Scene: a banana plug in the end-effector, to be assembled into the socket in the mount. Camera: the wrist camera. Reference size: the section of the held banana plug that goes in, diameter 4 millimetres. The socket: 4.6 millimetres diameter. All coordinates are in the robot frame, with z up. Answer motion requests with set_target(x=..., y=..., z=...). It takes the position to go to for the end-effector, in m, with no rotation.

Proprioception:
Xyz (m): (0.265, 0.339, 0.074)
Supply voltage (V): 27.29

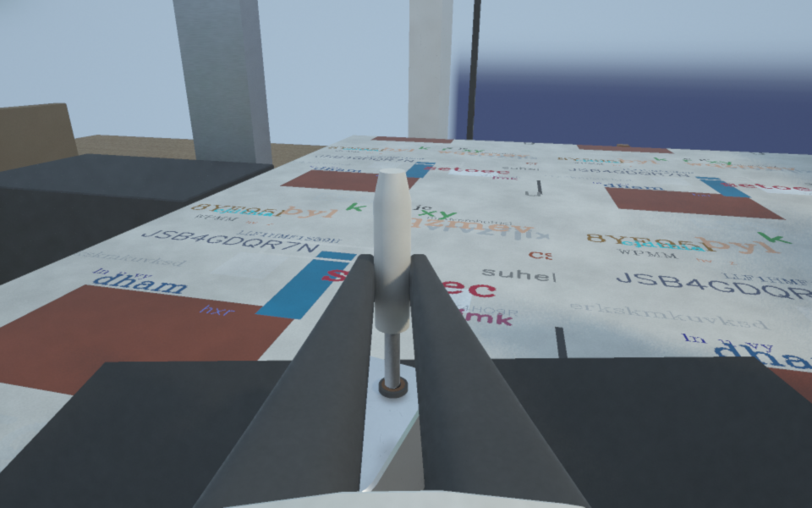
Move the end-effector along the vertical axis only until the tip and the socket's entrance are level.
set_target(x=0.265, y=0.339, z=0.065)
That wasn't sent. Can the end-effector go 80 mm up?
set_target(x=0.265, y=0.339, z=0.154)
